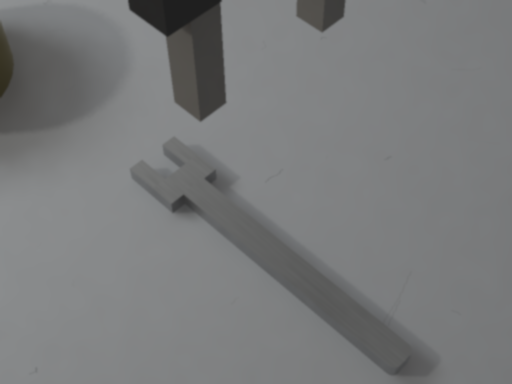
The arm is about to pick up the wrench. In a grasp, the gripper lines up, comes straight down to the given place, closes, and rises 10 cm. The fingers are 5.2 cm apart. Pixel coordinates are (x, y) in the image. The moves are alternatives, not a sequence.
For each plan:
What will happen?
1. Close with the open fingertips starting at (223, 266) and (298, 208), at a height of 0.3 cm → It's held firmly, and lifts cleanly.
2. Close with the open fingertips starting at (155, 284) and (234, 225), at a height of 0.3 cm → A finger hits the wrench on the way in.
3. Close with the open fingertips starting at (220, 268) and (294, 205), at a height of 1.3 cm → The fingers miss it, and close on air.
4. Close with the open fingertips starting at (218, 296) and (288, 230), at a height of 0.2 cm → It's held firmly, and lifts cleanly.
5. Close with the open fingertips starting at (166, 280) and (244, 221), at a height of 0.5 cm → A finger hits the wrench on the way in.
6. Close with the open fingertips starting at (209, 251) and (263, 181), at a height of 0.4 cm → It's held firmly, and lifts cleanly.
